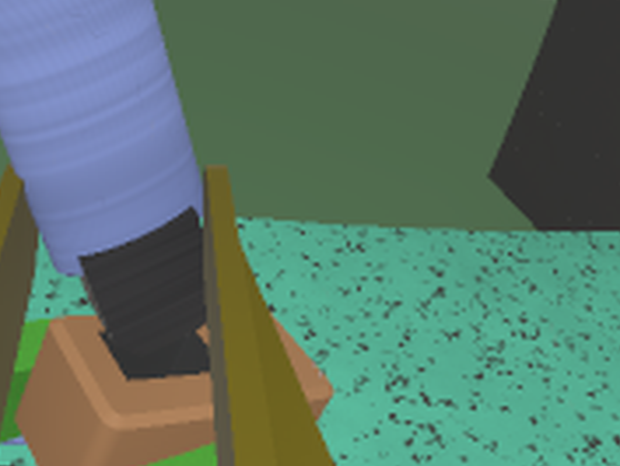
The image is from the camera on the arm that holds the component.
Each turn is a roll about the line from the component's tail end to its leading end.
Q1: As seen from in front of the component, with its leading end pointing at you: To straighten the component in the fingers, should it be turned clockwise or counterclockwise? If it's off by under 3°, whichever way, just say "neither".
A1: counterclockwise
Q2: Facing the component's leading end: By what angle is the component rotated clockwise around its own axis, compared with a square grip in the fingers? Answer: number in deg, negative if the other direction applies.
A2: 24
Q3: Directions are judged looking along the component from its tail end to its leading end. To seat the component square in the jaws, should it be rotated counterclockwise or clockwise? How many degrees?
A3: 24° clockwise
